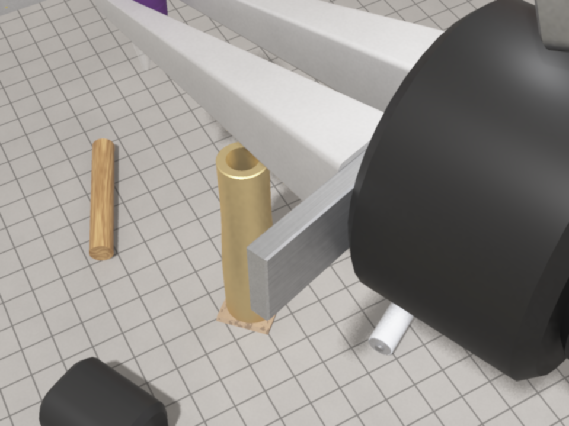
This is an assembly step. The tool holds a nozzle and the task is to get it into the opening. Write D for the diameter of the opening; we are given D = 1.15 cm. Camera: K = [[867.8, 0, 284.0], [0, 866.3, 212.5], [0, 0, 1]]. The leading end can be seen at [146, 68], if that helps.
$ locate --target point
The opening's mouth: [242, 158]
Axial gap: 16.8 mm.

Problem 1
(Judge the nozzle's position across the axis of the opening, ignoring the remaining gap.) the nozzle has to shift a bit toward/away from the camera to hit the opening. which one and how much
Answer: toward, 32.7 mm
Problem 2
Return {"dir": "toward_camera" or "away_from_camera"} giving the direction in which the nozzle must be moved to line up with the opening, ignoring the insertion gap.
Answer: {"dir": "toward_camera"}
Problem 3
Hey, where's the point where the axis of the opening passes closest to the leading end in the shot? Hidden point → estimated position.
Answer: [239, 121]
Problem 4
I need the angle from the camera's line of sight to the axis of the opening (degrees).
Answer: 46 degrees
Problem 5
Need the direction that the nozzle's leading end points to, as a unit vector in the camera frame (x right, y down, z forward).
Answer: [-0.02, 0.66, 0.75]
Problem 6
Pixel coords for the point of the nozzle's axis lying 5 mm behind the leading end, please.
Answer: [144, 57]
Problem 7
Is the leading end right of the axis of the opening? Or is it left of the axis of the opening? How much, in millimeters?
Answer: Left, 28.8 mm
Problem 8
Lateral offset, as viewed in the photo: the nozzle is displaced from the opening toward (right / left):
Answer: Left
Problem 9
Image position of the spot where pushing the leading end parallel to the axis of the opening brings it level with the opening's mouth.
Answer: [152, 105]
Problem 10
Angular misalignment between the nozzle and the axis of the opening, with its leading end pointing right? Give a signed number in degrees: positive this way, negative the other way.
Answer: -1
